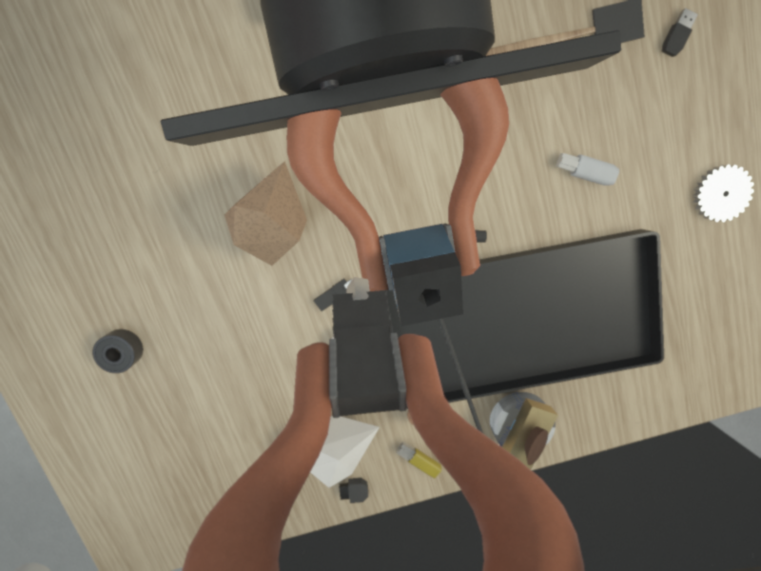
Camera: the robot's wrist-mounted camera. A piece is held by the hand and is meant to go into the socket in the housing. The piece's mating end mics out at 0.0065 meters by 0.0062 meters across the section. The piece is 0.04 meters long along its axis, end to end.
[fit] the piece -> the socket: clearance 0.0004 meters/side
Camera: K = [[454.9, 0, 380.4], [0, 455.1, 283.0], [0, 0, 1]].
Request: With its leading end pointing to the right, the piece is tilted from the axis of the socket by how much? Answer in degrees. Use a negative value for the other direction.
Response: 2

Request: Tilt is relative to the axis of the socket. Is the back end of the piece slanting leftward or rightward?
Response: It slants leftward.

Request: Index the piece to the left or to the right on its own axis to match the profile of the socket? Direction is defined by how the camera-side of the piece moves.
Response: Left

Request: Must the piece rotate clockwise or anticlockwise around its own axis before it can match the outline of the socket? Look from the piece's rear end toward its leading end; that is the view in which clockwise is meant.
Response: Anticlockwise

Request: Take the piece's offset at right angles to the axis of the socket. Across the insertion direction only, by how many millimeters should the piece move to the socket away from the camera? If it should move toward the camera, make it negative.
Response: +13.2 mm

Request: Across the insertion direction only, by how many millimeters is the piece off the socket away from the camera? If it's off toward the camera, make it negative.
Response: -13.2 mm

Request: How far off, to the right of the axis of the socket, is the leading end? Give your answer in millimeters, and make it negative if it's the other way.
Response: -19.2

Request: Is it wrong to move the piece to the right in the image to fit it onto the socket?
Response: No

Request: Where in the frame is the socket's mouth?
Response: [429, 297]

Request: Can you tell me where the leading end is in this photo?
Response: [358, 285]

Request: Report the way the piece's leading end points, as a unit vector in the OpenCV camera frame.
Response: [-0.09, -0.61, 0.78]

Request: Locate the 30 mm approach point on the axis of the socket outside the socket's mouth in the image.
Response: [454, 374]

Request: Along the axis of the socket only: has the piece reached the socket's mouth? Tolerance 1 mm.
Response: No

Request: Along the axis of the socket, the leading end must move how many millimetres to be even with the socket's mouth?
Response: 3.3 mm

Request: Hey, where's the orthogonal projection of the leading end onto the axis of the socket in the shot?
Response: [432, 304]

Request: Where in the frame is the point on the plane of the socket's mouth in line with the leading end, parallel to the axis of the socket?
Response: [357, 278]
